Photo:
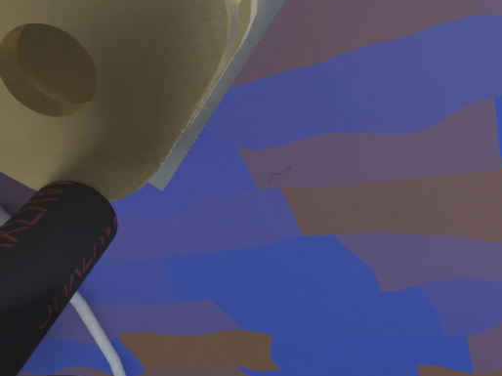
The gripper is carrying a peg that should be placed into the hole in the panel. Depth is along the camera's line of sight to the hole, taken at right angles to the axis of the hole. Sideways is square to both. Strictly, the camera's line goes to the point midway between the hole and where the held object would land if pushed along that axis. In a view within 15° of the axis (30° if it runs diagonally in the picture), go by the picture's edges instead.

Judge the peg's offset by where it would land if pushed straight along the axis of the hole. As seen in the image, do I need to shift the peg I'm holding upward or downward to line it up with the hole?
upward

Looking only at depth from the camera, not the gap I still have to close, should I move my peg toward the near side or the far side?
Toward the near side.

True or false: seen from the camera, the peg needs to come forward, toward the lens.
True
